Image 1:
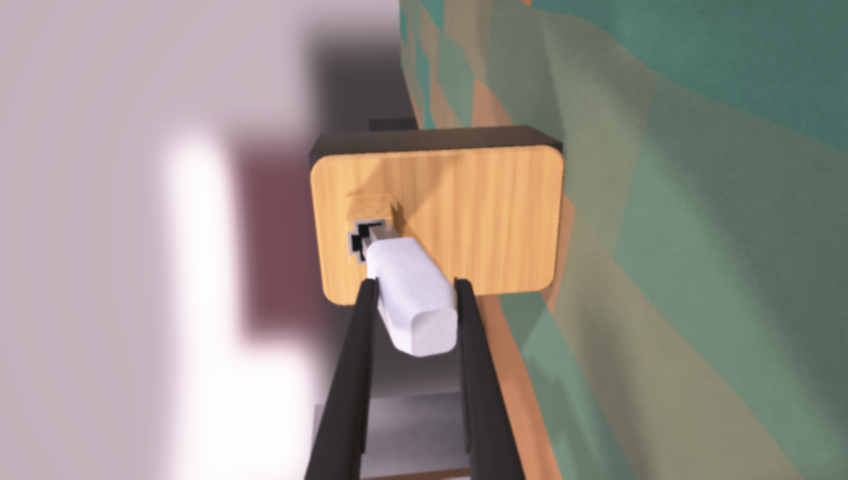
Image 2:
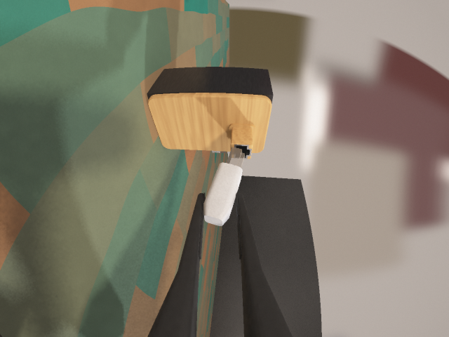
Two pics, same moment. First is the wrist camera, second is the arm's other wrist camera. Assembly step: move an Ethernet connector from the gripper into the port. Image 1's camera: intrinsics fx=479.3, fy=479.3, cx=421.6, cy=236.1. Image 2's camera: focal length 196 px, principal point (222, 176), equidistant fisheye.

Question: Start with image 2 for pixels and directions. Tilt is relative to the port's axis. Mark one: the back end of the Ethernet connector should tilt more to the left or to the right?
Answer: right
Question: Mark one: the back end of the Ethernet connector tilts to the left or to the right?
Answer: left
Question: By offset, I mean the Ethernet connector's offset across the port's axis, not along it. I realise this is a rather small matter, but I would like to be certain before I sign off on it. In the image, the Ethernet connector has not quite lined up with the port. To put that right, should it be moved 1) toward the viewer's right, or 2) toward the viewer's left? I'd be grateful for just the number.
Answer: 1
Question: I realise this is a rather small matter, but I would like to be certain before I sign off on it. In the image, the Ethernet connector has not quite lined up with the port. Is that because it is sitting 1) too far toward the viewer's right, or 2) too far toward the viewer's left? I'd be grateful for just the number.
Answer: 2
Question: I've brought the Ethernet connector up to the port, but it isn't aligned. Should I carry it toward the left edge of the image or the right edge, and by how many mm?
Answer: The right edge, 2.9 mm
